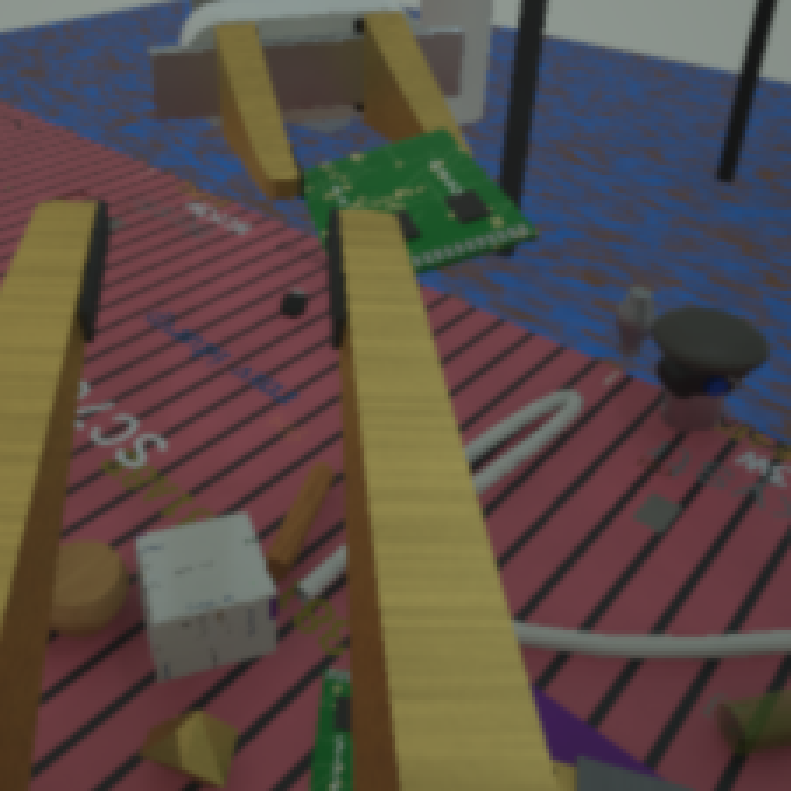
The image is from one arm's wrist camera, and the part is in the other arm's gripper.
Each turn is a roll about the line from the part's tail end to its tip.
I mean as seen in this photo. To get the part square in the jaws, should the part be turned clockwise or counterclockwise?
Clockwise
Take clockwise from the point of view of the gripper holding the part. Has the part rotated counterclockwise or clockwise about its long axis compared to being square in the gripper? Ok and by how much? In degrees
Clockwise, 12.5 degrees
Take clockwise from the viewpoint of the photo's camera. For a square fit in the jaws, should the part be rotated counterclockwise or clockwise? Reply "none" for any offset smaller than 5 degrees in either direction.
Clockwise
